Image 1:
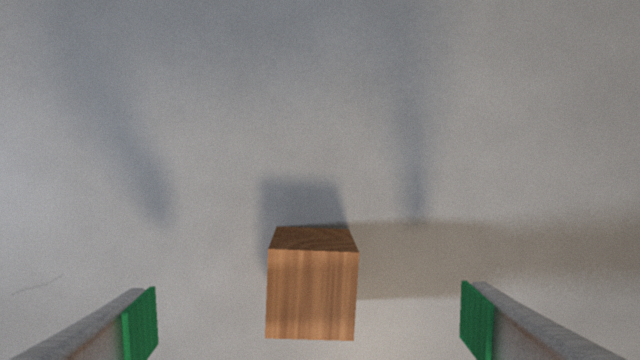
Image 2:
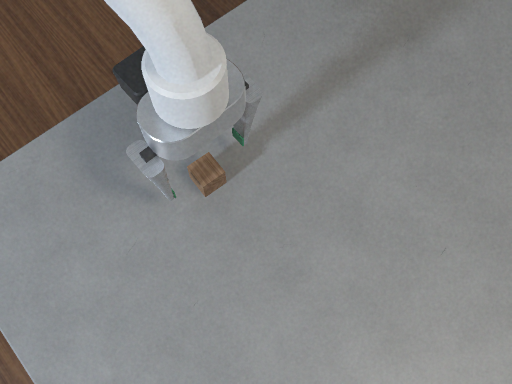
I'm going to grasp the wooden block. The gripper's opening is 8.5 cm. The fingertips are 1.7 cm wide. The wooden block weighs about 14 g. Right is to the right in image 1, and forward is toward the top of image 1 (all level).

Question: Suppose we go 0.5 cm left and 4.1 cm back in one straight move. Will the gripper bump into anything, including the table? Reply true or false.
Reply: false
